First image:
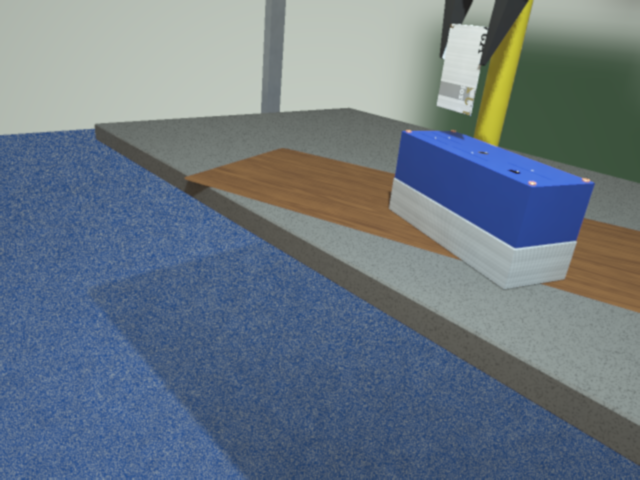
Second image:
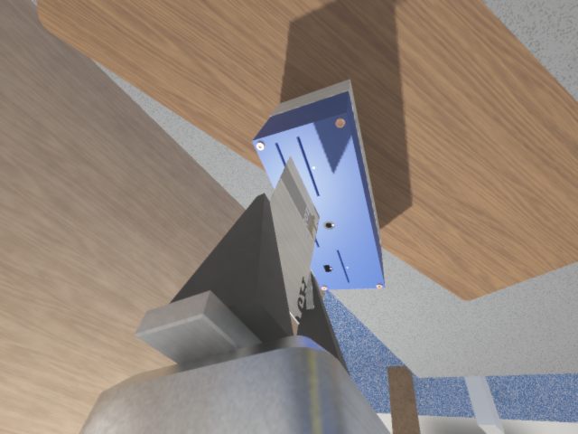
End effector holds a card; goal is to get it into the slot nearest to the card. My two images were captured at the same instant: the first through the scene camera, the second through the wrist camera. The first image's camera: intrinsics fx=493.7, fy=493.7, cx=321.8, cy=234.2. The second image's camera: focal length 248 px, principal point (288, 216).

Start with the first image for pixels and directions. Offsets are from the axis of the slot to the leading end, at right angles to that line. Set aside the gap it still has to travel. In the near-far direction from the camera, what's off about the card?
It's too far from the camera.

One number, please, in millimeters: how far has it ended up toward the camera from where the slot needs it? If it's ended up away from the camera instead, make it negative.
-1.8 mm

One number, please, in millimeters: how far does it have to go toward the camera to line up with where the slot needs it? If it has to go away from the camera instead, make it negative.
+1.8 mm

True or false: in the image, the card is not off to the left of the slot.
True
